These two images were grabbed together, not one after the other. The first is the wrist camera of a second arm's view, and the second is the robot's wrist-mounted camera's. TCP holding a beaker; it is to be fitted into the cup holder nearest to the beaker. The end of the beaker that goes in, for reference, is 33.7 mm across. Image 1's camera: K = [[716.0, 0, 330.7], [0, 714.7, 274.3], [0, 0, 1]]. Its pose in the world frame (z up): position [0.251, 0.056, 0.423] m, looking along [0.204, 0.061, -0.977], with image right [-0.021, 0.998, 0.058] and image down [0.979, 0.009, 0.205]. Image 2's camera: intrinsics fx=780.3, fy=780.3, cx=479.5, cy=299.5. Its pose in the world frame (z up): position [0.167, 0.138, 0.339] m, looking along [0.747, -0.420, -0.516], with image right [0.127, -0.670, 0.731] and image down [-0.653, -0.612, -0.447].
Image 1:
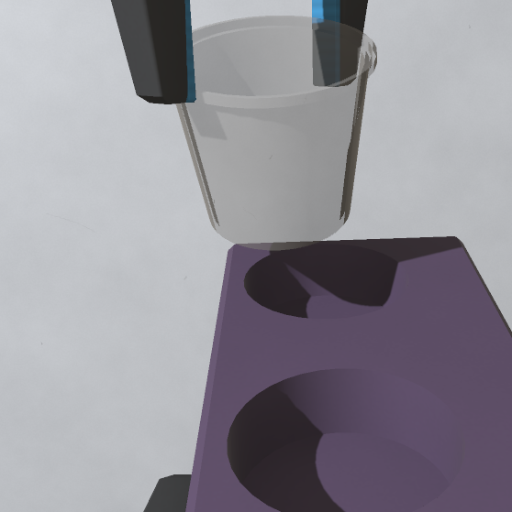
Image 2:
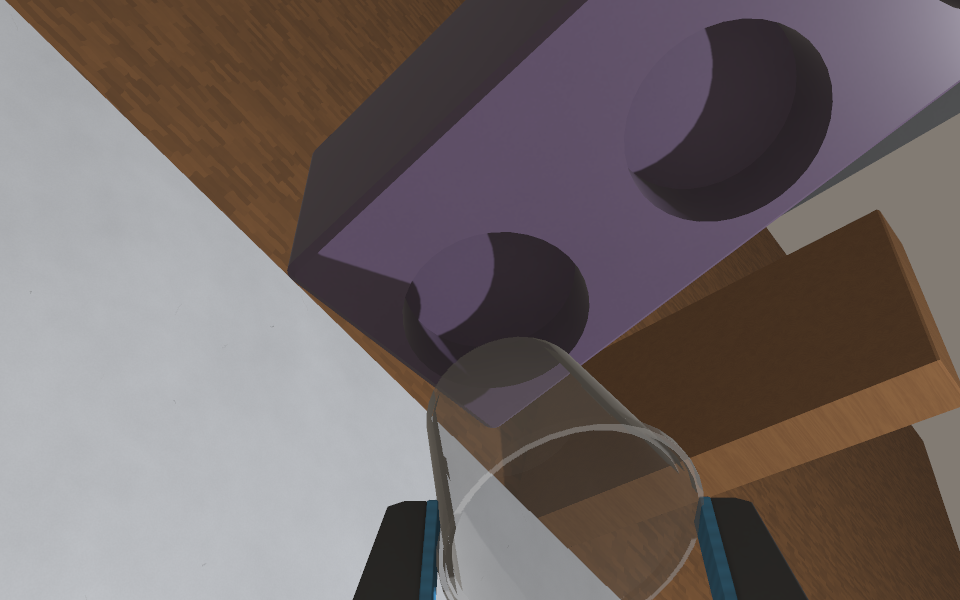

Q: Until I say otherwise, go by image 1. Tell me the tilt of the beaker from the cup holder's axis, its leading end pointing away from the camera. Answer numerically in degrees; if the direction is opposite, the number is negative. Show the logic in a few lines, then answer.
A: If it were straight, the beaker would be seen about 69° from end-on
It's seen about 57° from end-on
Its tail end leans 69 - 57 = 12° nearer to the camera, so its leading end points further from the camera
Final answer: 12
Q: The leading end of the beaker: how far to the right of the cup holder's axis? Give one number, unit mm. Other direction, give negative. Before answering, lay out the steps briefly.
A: Leading end at (279, 208), cup holder at (326, 277)
Gap along the axis ≈ 14.6 mm
Pushed straight in, it lands at (282, 263)
Its miss has a component of 43.4 px to the left
Scale that way ≈ 4.1 px/mm
Offset = 43.4 / 4.1 = 10.6 mm
Final answer: -10.6
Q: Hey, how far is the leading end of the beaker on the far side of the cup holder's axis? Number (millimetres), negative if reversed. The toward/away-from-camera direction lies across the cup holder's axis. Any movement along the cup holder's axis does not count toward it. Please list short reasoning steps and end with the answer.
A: Image 1: leading end at (279, 208), cup holder at (326, 277)
Image 2: leading end at (507, 410), cup holder at (496, 315)
Let g be the gap along the axis, d the offset away from image 1's camera, and s the offset to the right in image 1
s ≈ -10.6 mm
In image 1 it looks 16.7 mm out along the axis: 0.89 g + 0.45 d + 0.02 s = 16.7
In image 2 it looks -1.6 mm across the axis (right is positive): -0.85 d - 0.53 s = -1.6
Solving: g = 14.7 mm, d = 8.5 mm
Final answer: 8.5
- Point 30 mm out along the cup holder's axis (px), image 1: (324, 156)
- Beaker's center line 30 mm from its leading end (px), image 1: (270, 90)
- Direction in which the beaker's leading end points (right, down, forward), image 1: [0.02, 0.78, 0.62]
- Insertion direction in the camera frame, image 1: [0.01, 0.89, 0.45]
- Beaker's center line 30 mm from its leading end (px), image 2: (558, 507)
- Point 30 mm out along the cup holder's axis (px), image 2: (515, 410)
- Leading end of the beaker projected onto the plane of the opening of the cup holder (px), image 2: (499, 365)
